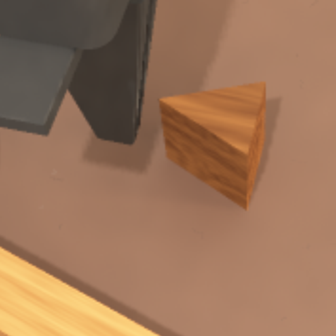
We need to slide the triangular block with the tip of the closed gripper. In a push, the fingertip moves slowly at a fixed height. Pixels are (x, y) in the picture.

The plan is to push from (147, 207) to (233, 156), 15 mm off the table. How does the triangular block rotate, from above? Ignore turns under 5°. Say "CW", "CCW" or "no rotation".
CCW
